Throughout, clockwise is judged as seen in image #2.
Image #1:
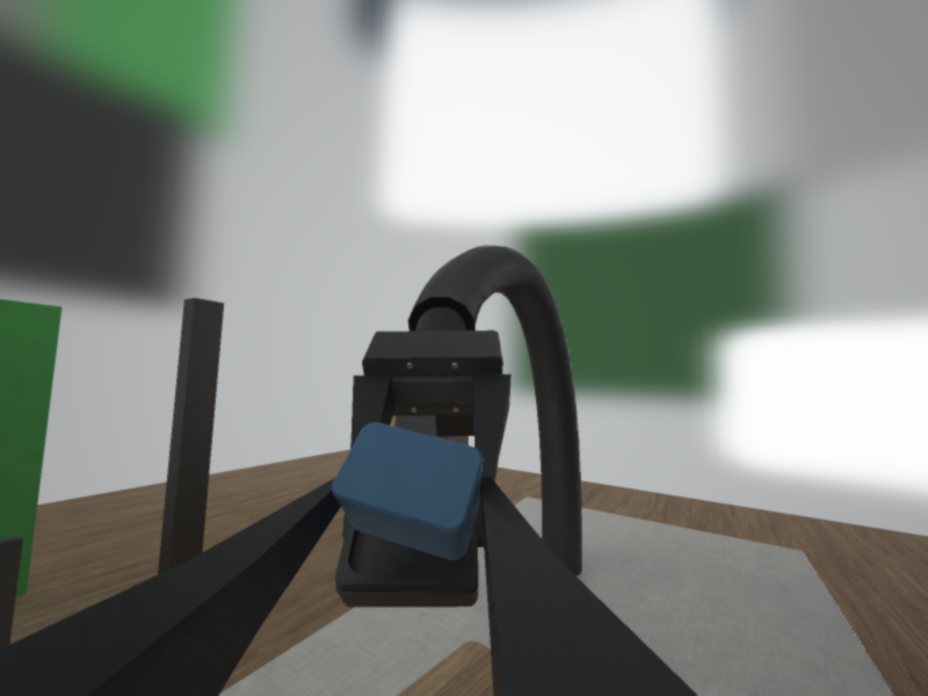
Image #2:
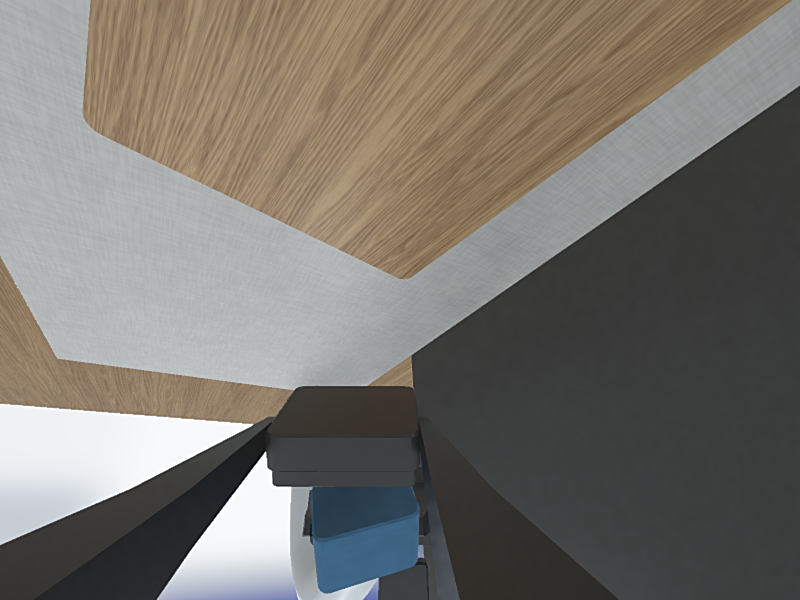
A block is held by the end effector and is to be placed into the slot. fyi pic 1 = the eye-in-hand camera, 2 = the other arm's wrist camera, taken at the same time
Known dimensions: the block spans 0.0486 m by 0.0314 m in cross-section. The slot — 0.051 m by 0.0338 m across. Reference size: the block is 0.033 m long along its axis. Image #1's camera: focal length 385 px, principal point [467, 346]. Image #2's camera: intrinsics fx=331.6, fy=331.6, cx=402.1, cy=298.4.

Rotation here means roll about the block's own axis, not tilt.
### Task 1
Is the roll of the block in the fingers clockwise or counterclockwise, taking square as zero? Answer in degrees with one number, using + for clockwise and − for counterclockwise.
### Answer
-16
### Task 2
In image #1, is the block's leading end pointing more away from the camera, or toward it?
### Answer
away
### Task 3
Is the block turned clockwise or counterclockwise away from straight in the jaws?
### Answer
counterclockwise
